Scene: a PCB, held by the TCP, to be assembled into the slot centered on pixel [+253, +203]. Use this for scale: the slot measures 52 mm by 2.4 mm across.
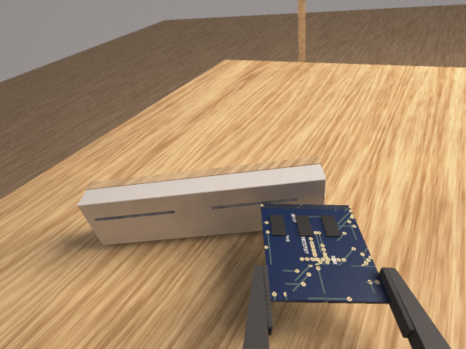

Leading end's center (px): (304, 205)
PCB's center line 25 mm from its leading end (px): (313, 238)
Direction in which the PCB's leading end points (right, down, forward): [0.01, -0.61, 0.79]
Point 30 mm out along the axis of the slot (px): (256, 243)
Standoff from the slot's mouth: 0.0034 m
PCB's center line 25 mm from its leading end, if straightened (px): (313, 238)
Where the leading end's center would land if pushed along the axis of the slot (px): (303, 201)

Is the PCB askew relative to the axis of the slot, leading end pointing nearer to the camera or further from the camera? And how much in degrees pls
0 degrees

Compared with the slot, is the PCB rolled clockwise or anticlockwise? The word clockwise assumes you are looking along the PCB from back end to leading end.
Clockwise

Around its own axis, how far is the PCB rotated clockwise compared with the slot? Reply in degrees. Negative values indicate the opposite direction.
9
